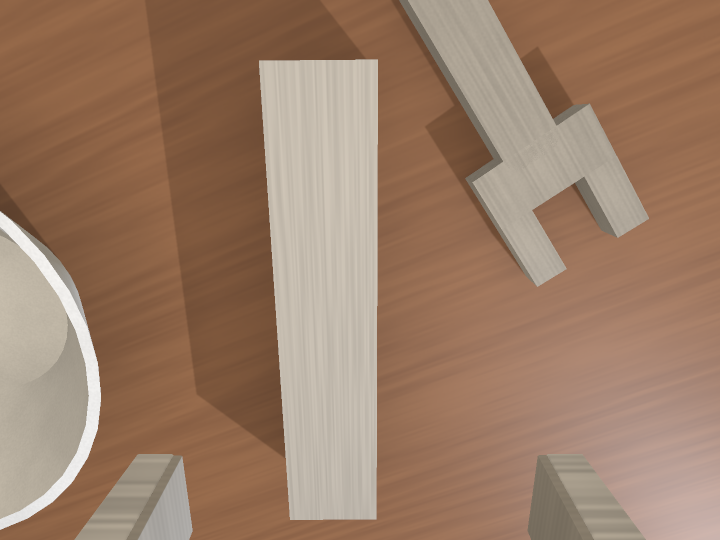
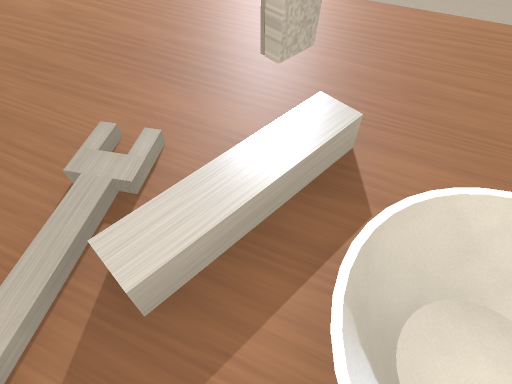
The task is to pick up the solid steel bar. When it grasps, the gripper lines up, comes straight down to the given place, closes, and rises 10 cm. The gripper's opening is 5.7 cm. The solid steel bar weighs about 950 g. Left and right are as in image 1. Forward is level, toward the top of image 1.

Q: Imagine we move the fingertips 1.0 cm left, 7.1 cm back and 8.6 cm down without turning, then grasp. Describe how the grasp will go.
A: It swings in the fingers, since they grip too far from its center of mass.

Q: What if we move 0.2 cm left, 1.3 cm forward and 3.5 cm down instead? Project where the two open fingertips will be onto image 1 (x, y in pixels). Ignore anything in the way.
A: [224, 330] and [473, 330]

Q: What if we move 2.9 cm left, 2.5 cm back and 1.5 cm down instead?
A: [90, 535] and [359, 535]
